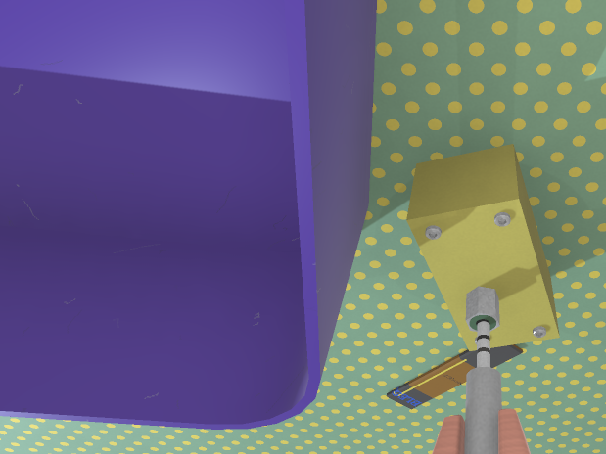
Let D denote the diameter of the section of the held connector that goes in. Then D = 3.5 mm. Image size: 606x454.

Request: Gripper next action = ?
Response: It's lined up and straight, so push it straight in.
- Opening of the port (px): x=482, y=323
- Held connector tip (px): x=483, y=323
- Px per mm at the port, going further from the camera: 2.2

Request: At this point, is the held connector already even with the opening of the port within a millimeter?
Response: Yes
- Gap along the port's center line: 0.2 mm
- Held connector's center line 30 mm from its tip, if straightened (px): x=484, y=451
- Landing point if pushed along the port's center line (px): x=483, y=323
